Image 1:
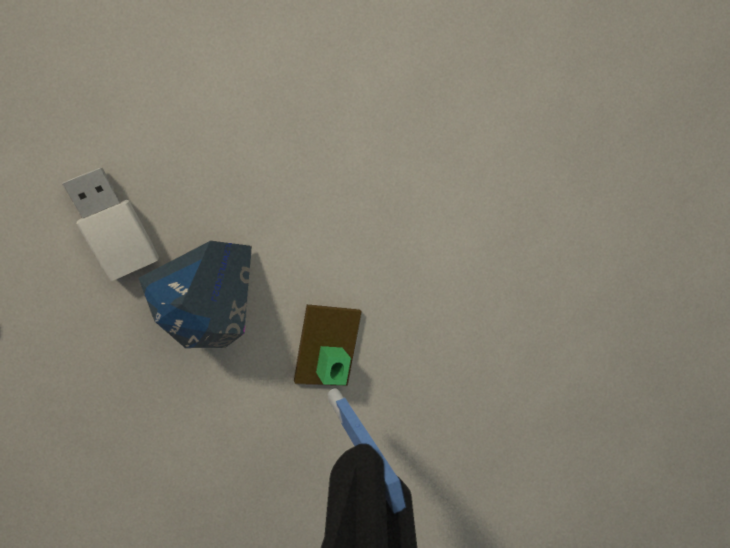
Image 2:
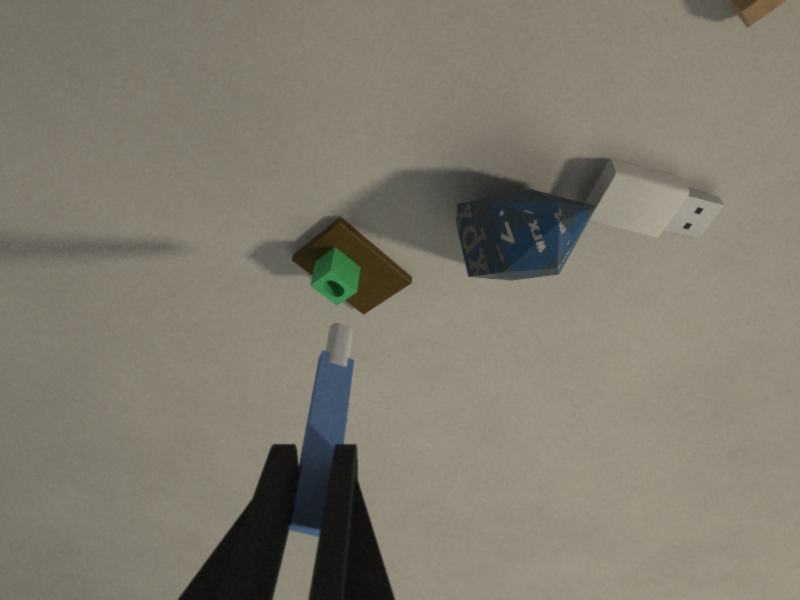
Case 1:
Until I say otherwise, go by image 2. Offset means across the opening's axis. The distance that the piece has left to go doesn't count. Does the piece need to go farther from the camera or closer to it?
Farther from the camera, by 6.0 mm.

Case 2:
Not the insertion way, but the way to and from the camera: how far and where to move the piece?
6.0 mm farther from the camera

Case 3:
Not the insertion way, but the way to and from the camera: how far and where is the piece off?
6.0 mm too close to the camera

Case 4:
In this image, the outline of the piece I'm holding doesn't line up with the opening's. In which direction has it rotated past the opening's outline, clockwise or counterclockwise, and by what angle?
Counterclockwise, 23°.

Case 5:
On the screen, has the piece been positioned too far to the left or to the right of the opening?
It has been positioned too far to the right.

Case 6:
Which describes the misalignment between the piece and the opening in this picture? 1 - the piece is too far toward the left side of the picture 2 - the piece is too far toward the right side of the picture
2

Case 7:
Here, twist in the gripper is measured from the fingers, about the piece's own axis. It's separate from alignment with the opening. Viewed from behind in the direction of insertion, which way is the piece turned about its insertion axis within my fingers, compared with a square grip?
Clockwise

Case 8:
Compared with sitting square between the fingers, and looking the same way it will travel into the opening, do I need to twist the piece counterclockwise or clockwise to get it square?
counterclockwise

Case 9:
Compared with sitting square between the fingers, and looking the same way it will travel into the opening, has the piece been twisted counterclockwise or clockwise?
clockwise
